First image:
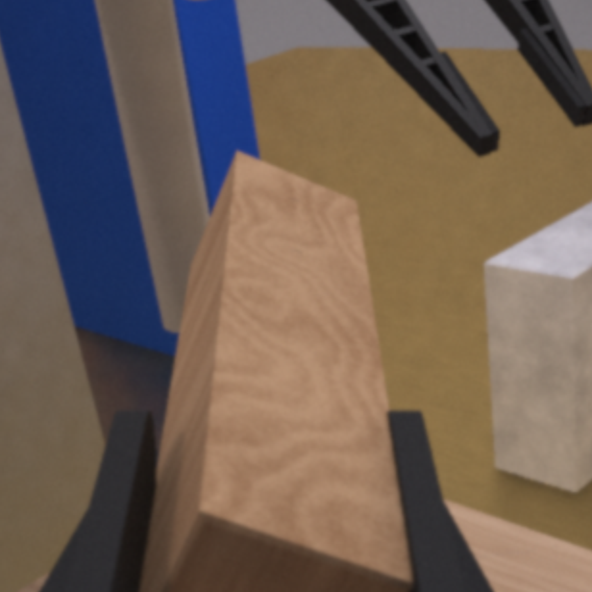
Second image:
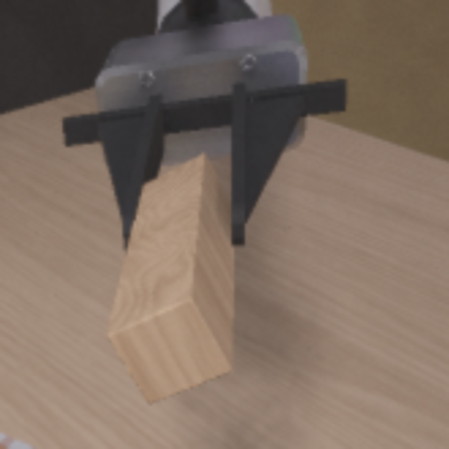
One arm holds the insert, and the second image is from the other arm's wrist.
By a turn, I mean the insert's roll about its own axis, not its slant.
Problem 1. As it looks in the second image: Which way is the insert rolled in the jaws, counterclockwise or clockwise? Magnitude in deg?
Counterclockwise, 22.9°

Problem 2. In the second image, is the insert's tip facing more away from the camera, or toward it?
Toward

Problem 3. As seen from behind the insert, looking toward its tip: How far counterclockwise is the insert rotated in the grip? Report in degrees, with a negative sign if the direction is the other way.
-22.9

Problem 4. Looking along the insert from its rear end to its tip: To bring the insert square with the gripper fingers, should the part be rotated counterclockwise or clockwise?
Counterclockwise

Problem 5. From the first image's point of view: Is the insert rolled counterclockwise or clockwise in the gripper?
Clockwise
